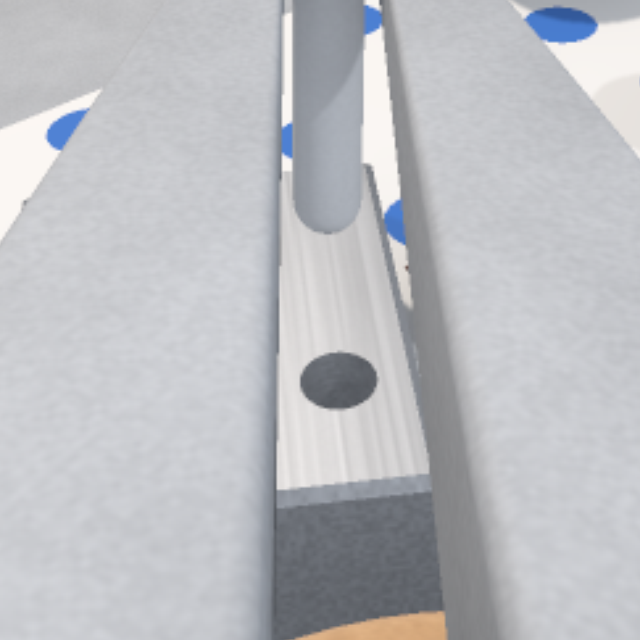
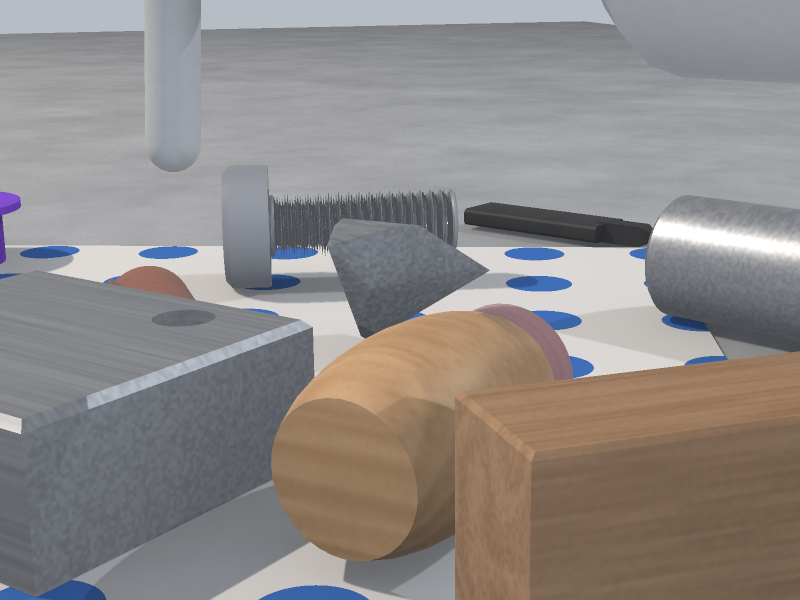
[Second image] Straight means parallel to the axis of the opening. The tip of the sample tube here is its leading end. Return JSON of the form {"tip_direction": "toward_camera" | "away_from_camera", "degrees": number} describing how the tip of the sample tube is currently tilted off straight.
{"tip_direction": "toward_camera", "degrees": 3}

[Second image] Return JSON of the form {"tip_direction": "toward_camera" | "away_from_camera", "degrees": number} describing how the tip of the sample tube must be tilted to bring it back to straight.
{"tip_direction": "away_from_camera", "degrees": 3}

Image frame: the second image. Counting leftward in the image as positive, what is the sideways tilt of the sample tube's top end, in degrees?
-3°

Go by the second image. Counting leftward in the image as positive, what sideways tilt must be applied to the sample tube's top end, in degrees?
3°
